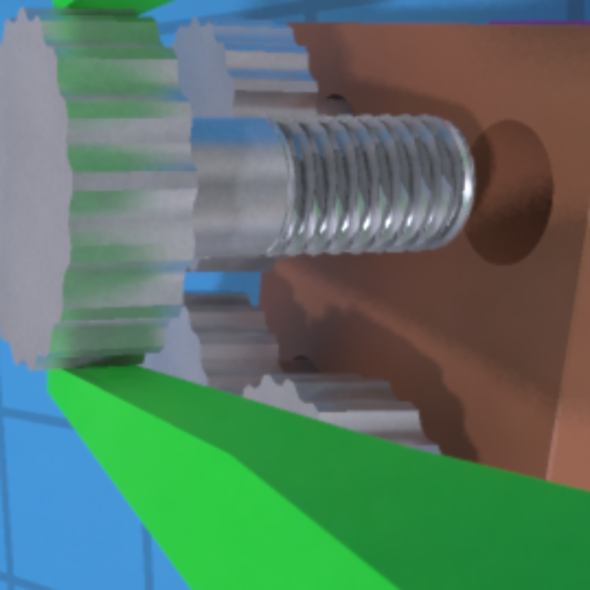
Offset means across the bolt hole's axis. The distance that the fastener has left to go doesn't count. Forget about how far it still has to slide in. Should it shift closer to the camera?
Yes
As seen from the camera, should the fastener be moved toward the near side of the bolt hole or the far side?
near
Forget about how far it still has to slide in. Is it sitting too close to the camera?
No
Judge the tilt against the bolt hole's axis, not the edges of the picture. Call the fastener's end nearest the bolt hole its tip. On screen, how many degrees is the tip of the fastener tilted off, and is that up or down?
2°, up
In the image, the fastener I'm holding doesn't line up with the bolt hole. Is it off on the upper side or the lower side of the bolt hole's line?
upper
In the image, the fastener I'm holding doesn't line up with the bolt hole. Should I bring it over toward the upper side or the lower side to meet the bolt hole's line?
lower
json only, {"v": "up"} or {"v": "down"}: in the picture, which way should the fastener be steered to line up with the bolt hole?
{"v": "down"}
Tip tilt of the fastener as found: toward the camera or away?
As found, the tip is tilted 3° away from the camera.
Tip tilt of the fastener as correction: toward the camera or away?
As correction, the tip should be tilted 3° toward the camera.
